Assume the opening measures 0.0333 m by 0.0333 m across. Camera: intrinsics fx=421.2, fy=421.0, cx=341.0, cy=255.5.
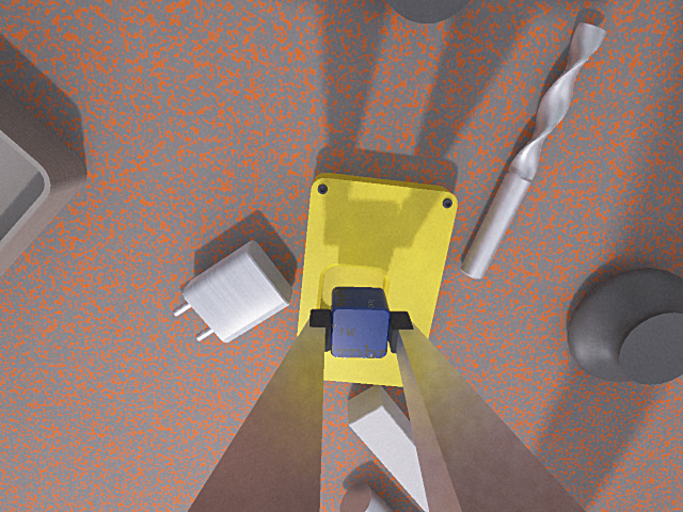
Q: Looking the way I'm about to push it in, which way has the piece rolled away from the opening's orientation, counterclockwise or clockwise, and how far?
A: Counterclockwise, 4°.
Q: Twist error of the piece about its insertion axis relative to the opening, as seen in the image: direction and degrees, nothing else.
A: counterclockwise 4°
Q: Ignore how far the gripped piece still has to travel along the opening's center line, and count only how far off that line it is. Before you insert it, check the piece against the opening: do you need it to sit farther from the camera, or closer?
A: Farther
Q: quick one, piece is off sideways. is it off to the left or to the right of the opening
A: to the right
